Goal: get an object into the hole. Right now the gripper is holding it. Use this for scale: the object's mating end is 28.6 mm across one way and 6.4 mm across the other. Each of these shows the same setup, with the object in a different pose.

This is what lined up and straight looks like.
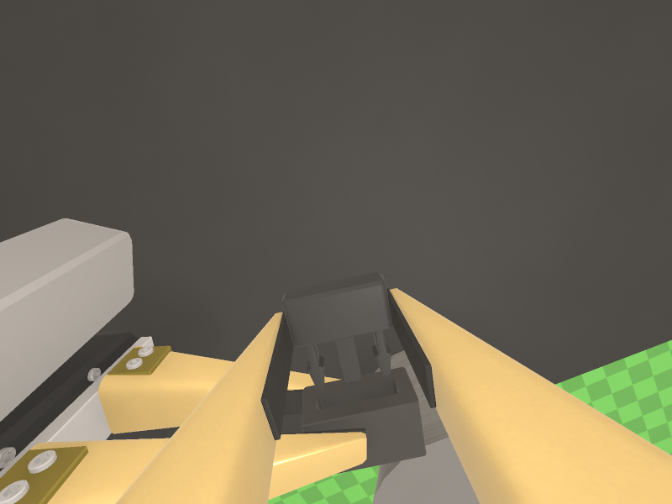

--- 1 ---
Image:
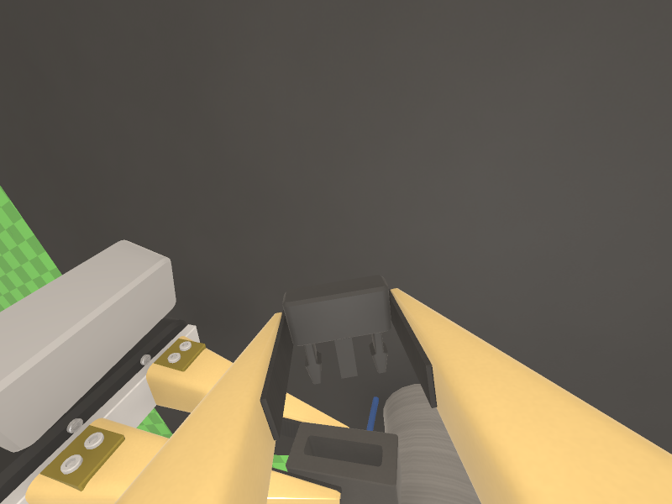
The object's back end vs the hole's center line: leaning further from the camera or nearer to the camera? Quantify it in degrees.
0°

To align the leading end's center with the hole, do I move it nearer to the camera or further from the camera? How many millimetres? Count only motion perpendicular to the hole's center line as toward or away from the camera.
nearer, 8 mm

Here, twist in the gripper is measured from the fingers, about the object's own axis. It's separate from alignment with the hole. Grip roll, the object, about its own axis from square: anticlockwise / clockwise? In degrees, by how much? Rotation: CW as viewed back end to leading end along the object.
0°

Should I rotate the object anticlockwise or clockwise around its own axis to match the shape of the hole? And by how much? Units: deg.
clockwise, 18°

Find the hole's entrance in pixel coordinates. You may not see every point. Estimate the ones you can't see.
(342, 450)

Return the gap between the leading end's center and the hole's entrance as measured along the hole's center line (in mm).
29 mm

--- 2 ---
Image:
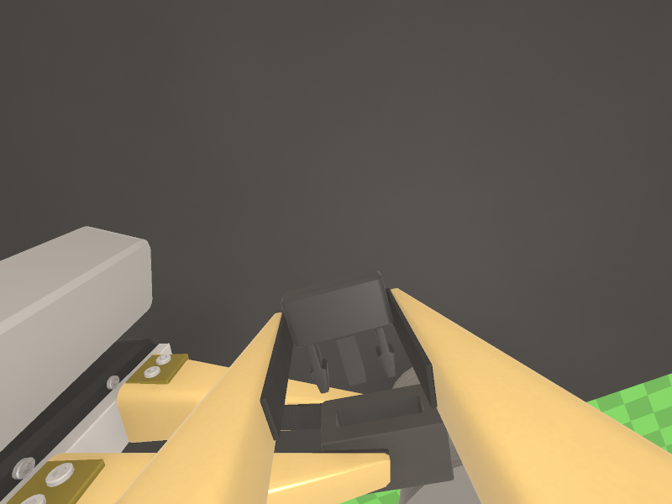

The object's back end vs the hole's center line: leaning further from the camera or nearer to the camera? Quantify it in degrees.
further, 5°

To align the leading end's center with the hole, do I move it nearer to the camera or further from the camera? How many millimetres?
nearer, 4 mm

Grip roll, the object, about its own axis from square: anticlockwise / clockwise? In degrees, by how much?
clockwise, 2°

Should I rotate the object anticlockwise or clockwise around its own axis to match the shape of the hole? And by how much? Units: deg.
clockwise, 1°

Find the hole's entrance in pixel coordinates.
(378, 410)

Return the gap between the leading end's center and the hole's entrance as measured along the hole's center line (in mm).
11 mm

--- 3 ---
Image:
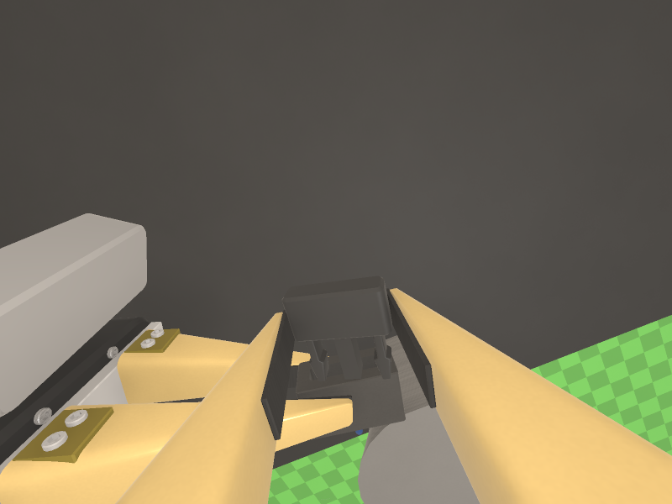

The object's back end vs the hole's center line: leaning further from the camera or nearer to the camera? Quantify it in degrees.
nearer, 2°

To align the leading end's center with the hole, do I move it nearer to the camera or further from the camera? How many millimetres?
further, 14 mm

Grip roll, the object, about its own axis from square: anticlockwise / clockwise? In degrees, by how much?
clockwise, 14°

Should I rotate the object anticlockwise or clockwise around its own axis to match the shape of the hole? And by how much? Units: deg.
anticlockwise, 14°

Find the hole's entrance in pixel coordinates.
(344, 367)

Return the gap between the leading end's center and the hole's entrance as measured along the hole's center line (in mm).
8 mm

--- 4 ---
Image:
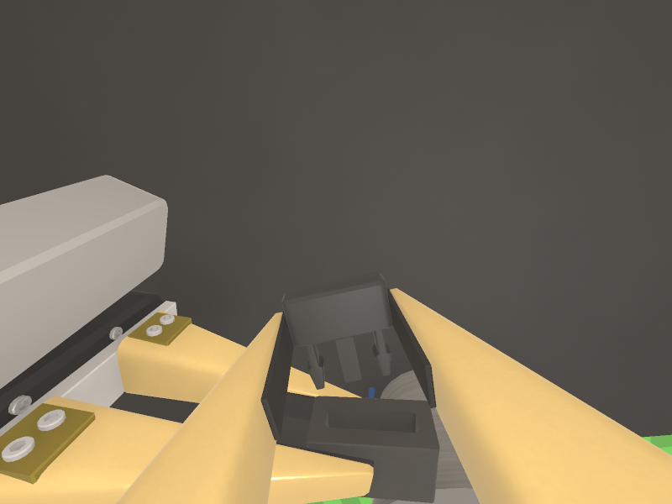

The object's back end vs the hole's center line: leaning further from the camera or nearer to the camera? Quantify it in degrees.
further, 2°

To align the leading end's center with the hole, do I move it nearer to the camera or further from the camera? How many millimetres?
nearer, 10 mm

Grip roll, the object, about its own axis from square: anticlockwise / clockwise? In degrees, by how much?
0°

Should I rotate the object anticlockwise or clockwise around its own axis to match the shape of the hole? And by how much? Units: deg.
clockwise, 10°

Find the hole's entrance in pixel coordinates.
(371, 419)

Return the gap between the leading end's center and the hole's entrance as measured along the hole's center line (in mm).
9 mm

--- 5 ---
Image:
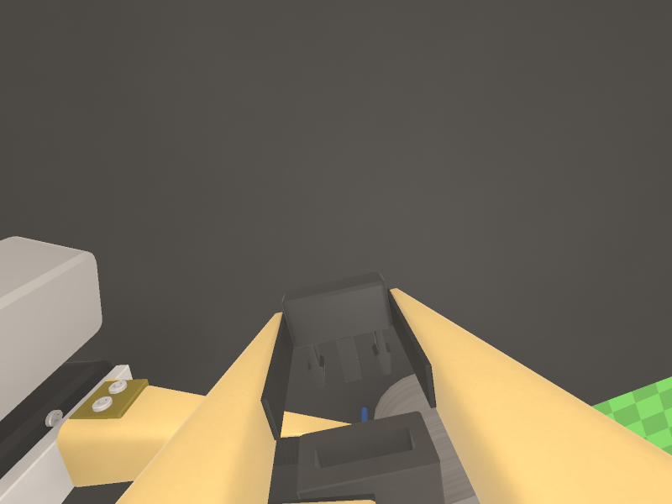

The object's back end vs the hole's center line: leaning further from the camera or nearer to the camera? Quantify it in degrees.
nearer, 1°

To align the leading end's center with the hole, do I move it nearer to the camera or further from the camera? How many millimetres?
nearer, 19 mm

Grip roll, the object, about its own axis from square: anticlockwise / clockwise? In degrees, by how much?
0°

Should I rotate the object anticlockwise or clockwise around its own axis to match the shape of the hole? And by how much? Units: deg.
0°

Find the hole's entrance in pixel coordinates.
(363, 447)

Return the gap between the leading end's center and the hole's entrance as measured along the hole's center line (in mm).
10 mm

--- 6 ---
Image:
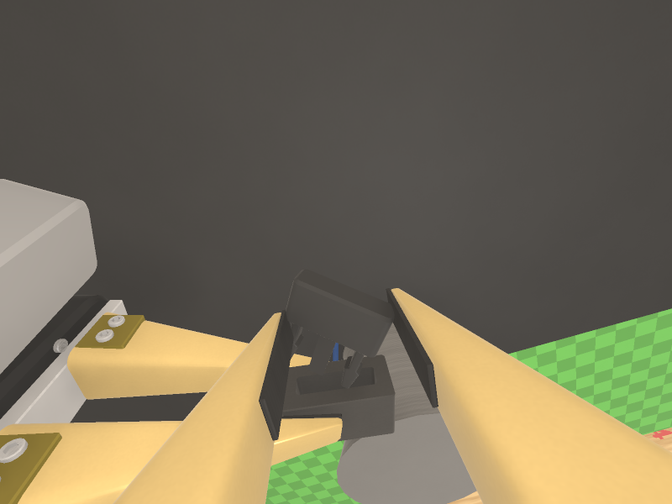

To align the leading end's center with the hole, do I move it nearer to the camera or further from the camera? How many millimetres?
nearer, 3 mm

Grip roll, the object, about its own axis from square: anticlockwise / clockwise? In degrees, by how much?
clockwise, 23°

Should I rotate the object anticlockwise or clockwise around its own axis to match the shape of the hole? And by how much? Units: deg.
anticlockwise, 22°

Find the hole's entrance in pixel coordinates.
(335, 380)

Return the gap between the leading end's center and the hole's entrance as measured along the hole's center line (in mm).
6 mm

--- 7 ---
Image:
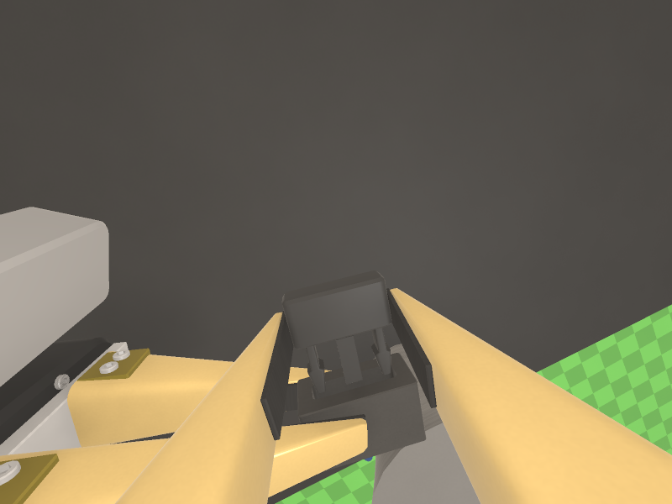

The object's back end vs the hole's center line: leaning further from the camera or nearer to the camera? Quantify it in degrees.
0°

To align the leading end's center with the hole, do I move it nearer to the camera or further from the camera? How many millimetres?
0 mm

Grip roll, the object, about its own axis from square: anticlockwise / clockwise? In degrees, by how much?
anticlockwise, 6°

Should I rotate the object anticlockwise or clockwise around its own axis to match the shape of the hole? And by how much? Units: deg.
0°

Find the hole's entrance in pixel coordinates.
(353, 380)

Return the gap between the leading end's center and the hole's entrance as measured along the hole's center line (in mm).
2 mm
